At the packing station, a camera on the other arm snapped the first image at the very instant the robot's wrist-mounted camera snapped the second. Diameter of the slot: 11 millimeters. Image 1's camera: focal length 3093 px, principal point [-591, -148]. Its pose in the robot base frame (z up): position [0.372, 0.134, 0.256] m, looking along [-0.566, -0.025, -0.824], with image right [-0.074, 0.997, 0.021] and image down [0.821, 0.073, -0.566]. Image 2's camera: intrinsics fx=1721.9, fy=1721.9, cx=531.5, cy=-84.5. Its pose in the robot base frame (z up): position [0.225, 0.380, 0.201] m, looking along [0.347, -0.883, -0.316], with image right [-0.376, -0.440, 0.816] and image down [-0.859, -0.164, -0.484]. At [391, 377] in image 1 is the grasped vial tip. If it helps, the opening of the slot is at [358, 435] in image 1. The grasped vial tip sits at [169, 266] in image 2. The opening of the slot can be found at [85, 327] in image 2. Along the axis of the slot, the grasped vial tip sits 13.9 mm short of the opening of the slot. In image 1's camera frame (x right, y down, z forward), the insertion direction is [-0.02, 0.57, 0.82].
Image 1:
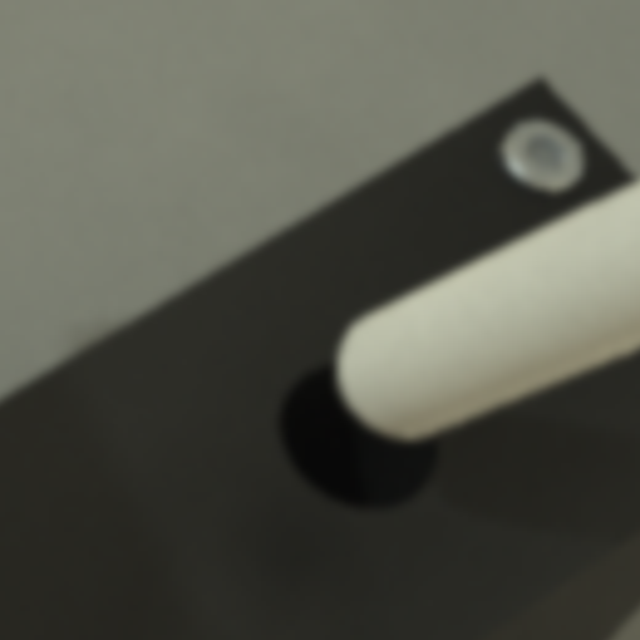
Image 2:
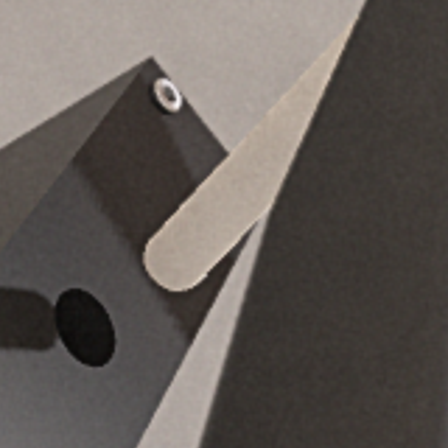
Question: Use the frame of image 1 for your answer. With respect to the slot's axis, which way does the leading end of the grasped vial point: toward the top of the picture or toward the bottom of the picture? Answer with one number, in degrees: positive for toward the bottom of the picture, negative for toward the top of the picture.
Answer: -11.3
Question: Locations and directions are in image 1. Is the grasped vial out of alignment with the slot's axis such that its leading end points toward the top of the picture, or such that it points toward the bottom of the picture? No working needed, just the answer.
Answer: Up
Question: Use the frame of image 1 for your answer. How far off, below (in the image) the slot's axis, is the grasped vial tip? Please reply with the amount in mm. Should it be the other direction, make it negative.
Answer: 2.1
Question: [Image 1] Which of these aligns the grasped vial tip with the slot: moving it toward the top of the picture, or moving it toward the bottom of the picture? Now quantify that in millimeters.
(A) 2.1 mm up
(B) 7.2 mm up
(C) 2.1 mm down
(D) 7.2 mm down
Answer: A
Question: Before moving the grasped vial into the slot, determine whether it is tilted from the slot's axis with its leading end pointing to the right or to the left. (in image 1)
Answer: Left
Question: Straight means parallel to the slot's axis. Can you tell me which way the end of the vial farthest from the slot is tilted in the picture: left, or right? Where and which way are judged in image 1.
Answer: Right
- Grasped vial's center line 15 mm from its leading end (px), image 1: [514, 322]
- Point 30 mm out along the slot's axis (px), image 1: [491, 235]
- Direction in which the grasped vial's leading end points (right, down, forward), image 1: [-0.21, 0.38, 0.90]
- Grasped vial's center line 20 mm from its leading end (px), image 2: [255, 175]
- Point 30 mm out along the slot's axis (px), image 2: [261, 229]
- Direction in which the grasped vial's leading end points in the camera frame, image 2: [-0.62, 0.65, 0.42]
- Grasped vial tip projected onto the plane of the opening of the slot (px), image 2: [90, 310]
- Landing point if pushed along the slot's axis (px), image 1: [334, 463]
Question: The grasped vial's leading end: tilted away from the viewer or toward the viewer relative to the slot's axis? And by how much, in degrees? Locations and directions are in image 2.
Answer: 8.7 degrees away
